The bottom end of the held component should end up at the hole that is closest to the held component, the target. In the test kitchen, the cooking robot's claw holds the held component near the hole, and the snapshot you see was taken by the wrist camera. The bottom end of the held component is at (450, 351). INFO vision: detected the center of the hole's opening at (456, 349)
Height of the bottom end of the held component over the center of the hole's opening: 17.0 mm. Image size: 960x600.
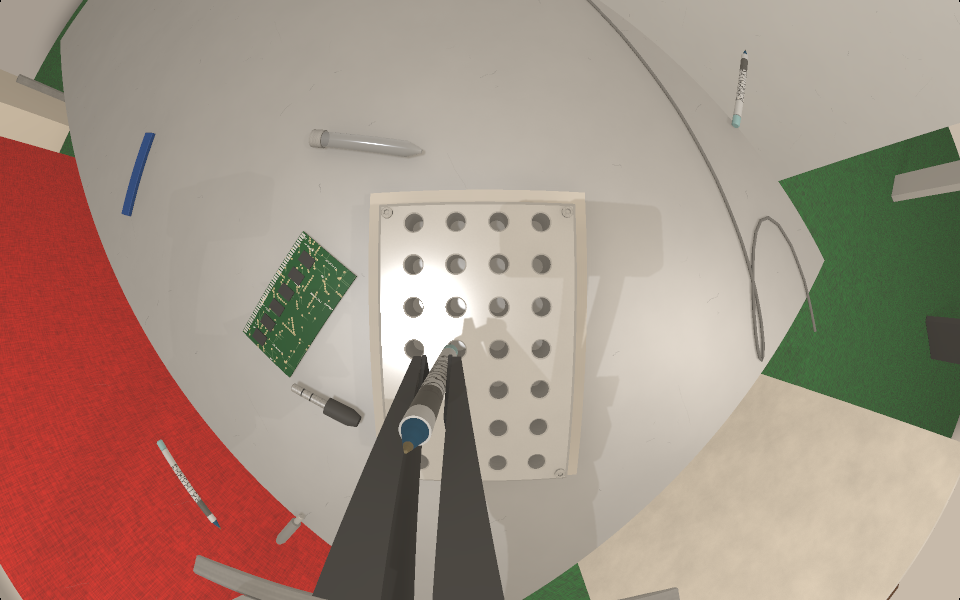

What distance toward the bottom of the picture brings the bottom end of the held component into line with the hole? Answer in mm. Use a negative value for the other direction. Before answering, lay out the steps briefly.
Leading end at (450, 351), hole at (456, 349)
Gap along the axis ≈ 17.0 mm
Pushed straight in, it lands at (452, 345)
Its miss has a component of 4.2 px toward the top of the picture
Scale that way ≈ 1.8 px/mm
Offset = 4.2 / 1.8 = 2.3 mm
=> +2.3
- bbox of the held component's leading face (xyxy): [444, 345, 455, 357]
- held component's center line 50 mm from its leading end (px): (438, 377)
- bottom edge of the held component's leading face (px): (450, 357)
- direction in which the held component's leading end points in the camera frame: [0.00, -0.04, 1.00]
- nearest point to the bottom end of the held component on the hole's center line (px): (454, 356)
